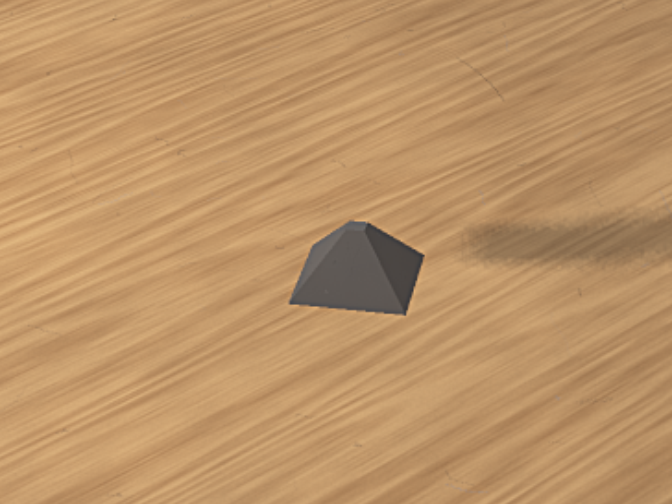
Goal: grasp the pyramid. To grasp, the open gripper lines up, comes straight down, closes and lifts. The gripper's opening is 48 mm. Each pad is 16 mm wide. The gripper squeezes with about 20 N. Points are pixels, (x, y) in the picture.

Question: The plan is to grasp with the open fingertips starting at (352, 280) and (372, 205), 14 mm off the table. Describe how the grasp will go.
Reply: It slips out of the fingers as they lift.
